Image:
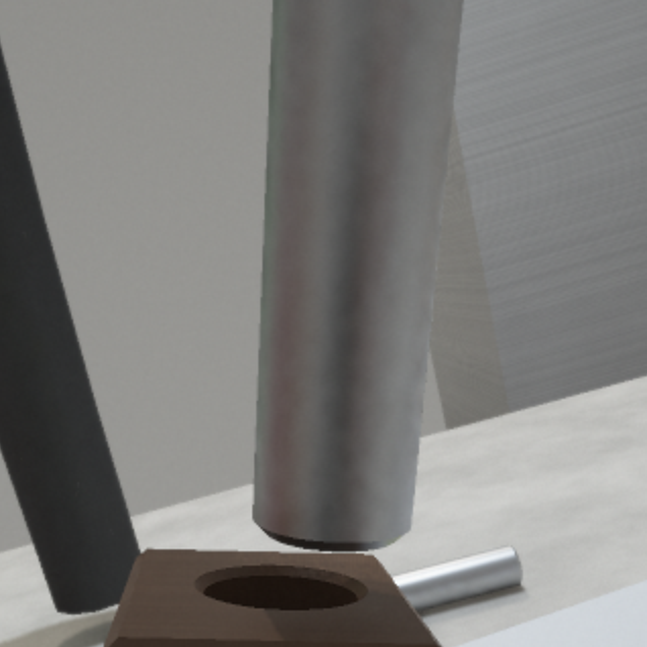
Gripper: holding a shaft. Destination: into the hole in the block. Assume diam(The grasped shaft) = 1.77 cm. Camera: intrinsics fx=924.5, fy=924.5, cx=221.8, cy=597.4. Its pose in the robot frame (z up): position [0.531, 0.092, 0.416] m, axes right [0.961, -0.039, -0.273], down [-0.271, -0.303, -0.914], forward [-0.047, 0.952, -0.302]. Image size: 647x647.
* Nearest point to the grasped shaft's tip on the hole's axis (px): x=283, y=529
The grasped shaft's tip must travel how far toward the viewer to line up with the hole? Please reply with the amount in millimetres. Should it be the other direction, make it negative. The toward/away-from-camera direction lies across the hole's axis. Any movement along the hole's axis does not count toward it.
-0.8
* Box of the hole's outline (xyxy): [204, 567, 358, 607]
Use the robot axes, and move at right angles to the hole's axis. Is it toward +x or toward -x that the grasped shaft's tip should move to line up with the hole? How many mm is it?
5.0 mm -x
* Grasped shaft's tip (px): x=330, y=533
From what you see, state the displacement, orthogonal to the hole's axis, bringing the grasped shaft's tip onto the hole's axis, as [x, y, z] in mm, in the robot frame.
[-5.0, 1.5, 1.5]
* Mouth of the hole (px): x=280, y=585
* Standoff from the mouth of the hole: 6.6 mm
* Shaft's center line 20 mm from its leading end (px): x=342, y=349
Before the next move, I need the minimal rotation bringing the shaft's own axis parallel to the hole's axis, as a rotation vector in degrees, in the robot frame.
[-4, 0, 1]
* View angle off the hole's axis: 75°
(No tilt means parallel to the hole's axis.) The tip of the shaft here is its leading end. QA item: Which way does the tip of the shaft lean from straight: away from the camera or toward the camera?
The tip leans 4° away from the camera.
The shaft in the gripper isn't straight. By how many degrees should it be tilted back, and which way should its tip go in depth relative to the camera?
4°, tip toward the camera
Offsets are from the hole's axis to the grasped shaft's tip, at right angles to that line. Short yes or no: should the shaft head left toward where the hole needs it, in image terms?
Yes
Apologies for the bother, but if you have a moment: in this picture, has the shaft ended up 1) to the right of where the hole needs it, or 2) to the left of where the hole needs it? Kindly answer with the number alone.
1
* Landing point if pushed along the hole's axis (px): x=327, y=589
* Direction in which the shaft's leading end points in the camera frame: [-0.03, 0.94, 0.34]
